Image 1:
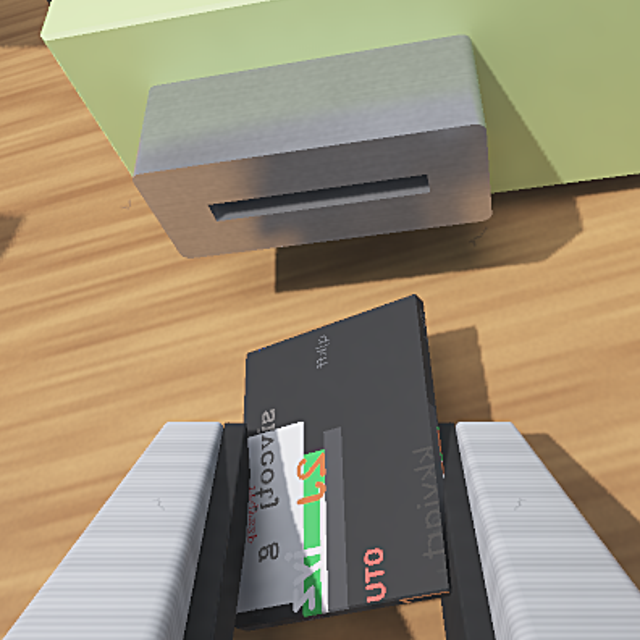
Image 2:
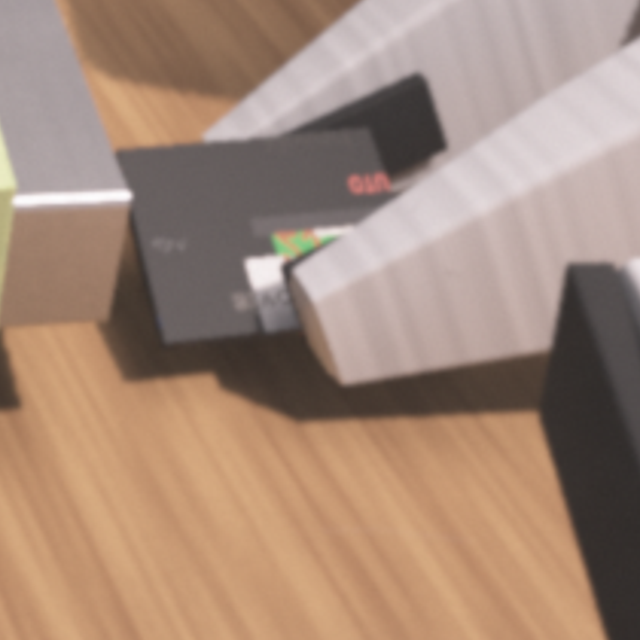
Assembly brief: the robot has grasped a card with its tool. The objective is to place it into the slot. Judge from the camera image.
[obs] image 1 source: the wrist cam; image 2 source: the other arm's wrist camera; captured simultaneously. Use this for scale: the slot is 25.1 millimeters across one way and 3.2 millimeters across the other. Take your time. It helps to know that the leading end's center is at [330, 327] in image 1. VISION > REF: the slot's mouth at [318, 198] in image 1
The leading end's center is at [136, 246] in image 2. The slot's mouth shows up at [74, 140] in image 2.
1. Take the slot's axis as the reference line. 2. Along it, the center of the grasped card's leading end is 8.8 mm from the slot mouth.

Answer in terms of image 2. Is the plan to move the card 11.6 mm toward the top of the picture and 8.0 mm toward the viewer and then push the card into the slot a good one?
No. Tilt the card's tail end 2.3° toward the bottom of the picture, pivoting on its leading end. Roll it 20.0° clockwise, as seen from its tail end. Then make that move, and slide it straight in.

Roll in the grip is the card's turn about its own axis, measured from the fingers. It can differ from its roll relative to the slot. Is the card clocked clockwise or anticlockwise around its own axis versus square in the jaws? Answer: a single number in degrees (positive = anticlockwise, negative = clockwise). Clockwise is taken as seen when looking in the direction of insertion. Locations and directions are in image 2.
31.5
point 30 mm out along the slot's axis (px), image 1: [316, 456]
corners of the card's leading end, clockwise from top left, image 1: [246, 352], [415, 292], [423, 300], [256, 359]
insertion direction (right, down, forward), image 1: [-0.01, -0.82, 0.57]
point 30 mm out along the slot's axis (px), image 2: [334, 130]
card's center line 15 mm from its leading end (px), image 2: [262, 234]
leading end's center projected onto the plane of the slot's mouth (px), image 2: [60, 250]
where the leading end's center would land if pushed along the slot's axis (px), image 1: [330, 267]
